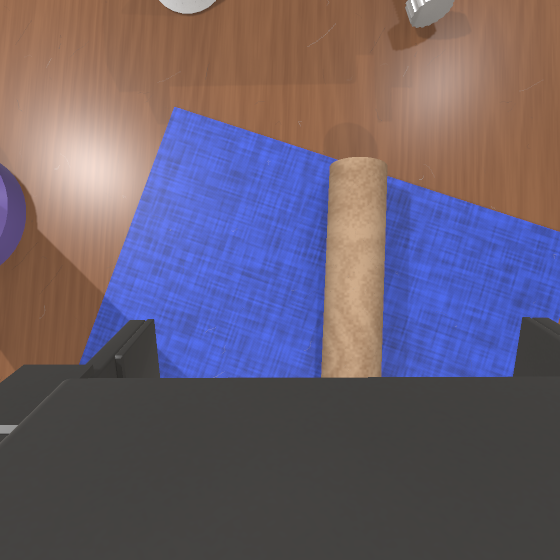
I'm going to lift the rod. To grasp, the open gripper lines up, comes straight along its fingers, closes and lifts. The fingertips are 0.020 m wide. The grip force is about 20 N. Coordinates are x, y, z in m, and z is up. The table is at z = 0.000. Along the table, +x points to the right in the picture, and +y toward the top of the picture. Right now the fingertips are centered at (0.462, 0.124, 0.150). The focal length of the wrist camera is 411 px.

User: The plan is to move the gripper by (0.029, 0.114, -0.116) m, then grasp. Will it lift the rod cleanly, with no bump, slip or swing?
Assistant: No.

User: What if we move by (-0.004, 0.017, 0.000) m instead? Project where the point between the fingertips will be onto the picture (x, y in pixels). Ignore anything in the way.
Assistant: (320, 291)

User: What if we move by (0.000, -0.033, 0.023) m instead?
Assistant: (348, 495)

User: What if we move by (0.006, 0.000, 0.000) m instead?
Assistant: (354, 348)

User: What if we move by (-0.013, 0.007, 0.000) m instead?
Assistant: (292, 326)

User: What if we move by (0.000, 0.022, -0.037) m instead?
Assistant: (324, 285)
